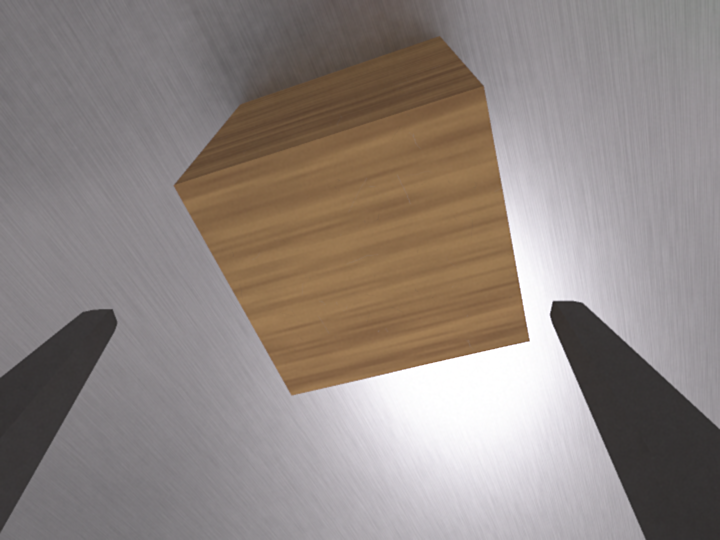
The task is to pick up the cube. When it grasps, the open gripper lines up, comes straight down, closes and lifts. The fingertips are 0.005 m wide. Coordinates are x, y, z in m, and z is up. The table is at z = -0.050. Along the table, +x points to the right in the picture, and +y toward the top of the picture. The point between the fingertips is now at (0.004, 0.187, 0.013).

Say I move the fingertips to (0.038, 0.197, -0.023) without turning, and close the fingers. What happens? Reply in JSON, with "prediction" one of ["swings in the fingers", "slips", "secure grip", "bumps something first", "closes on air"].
{"prediction": "bumps something first"}

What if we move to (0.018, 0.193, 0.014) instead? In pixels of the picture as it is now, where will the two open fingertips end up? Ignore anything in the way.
(170, 297) and (627, 288)

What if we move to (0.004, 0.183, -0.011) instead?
(157, 271) and (519, 263)

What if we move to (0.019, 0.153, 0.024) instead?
(197, 458) and (601, 453)

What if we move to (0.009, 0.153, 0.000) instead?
(184, 382) and (526, 377)
